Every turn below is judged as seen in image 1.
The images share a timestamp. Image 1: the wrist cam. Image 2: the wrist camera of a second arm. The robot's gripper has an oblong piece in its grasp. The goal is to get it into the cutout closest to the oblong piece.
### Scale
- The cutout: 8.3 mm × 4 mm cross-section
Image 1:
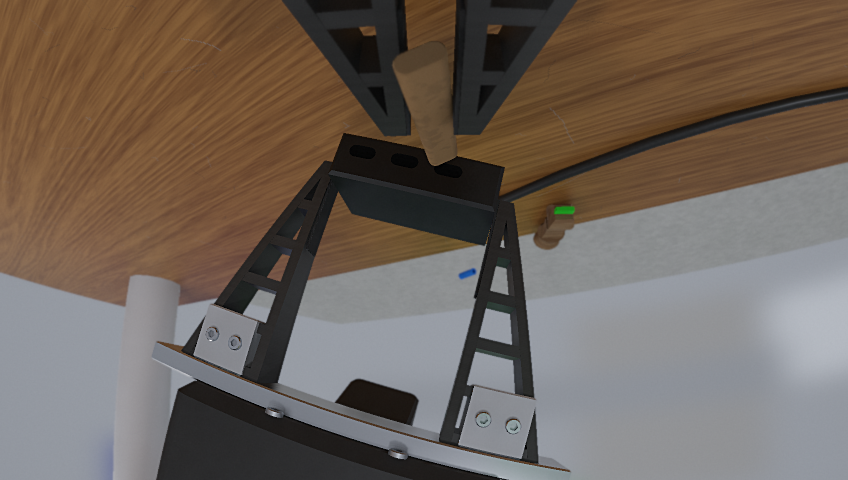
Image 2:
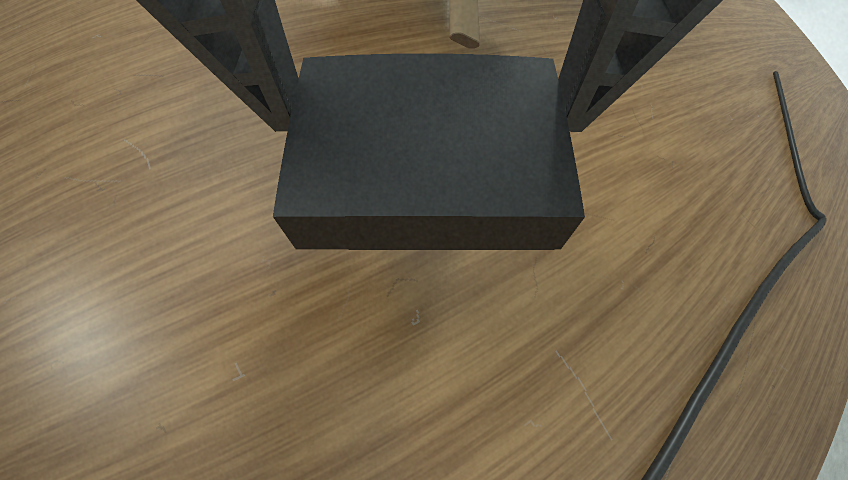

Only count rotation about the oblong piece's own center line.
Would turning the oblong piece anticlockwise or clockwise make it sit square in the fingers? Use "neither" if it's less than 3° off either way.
clockwise
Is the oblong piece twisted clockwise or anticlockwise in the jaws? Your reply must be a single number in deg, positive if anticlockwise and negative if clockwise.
+23
